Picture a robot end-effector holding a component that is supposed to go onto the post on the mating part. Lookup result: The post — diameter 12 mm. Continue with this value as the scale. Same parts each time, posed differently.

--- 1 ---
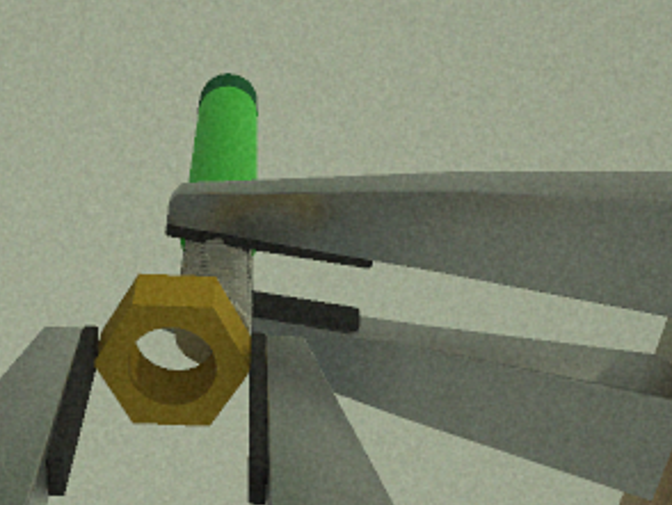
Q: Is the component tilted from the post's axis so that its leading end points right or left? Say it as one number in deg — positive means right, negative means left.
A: 0
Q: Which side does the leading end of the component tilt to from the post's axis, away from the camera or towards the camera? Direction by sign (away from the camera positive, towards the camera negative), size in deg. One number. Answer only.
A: 0
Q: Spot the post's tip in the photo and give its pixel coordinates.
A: (212,333)
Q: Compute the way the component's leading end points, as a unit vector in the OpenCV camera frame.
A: [0.02, -0.48, 0.88]

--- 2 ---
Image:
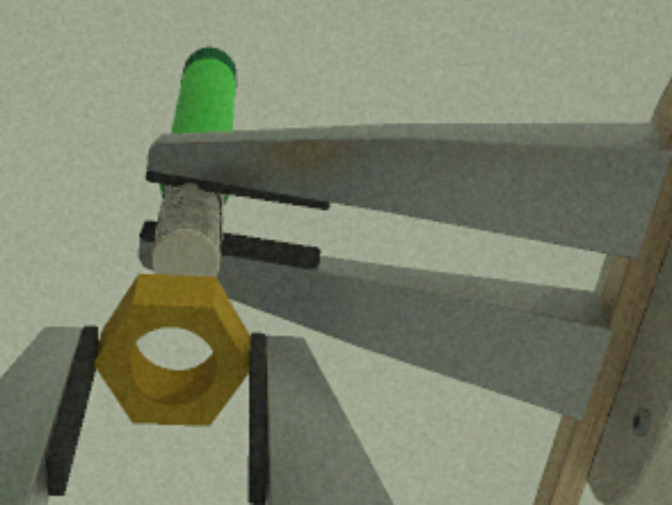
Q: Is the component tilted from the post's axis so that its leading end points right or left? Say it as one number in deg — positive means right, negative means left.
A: 0
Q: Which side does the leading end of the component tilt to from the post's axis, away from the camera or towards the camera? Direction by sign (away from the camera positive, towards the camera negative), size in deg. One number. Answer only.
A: 0
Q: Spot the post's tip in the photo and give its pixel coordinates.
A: (185,262)
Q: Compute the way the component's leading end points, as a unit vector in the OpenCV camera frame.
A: [0.02, -0.48, 0.88]

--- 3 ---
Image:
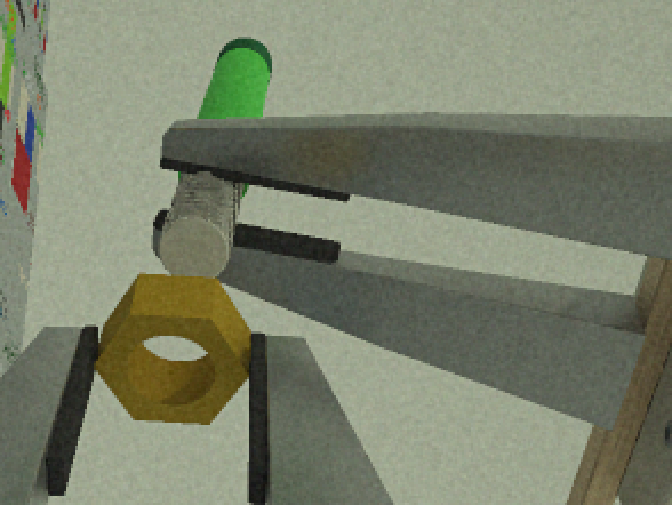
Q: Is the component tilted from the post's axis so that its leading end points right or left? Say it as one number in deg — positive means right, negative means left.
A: -3
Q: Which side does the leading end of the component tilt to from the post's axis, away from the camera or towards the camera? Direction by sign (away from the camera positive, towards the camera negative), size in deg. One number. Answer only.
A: -9
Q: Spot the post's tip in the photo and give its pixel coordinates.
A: (193,251)
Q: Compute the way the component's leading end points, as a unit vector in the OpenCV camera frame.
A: [0.07, -0.61, 0.79]

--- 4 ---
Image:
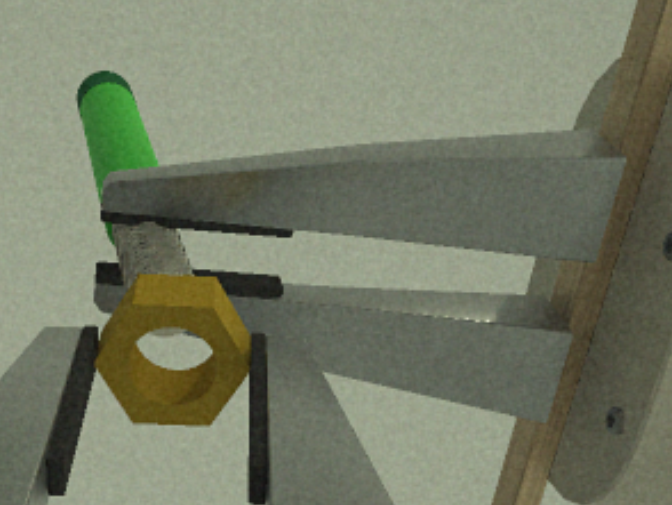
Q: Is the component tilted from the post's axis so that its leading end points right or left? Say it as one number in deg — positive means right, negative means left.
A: +11
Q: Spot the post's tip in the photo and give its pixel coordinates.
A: (166,306)
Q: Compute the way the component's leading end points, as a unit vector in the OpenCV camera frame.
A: [0.02, -0.48, 0.88]

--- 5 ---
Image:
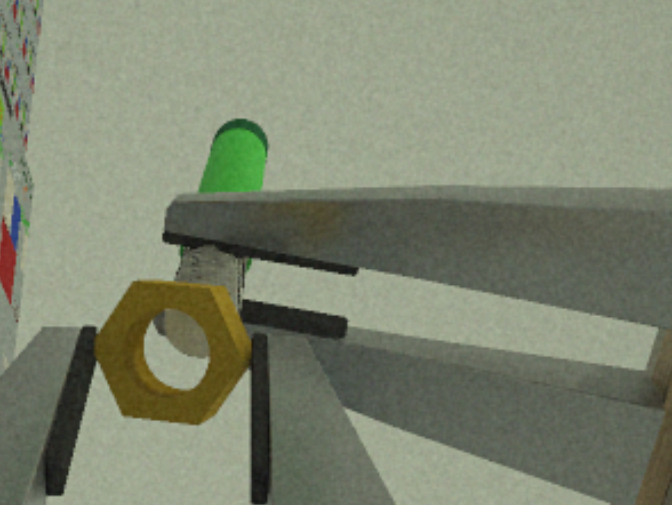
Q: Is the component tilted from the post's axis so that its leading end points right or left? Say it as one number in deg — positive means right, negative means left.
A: +13
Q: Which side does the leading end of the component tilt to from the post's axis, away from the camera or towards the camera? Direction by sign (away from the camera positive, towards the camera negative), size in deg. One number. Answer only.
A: +16
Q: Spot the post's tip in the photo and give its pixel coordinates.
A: (199,325)
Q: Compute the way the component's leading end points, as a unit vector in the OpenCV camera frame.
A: [0.22, -0.08, 0.97]

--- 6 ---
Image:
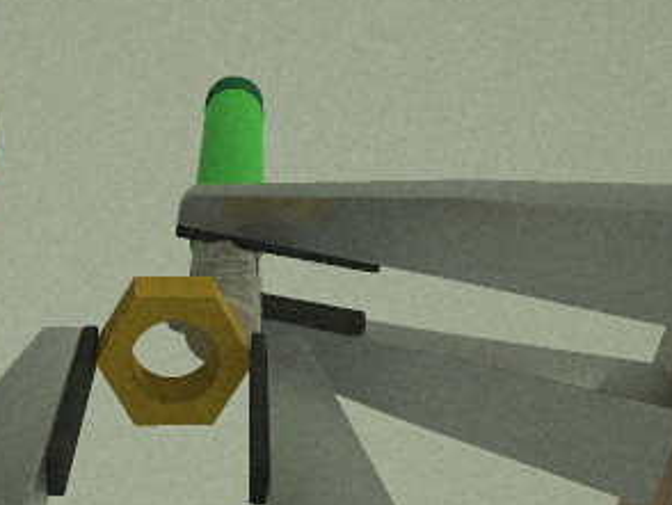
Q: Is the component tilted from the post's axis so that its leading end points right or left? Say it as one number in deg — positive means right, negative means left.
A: -5
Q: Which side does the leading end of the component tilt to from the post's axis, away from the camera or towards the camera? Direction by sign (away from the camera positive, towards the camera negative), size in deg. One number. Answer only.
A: +9
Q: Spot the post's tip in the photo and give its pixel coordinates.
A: (222,334)
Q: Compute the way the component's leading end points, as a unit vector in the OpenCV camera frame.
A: [-0.08, -0.35, 0.93]
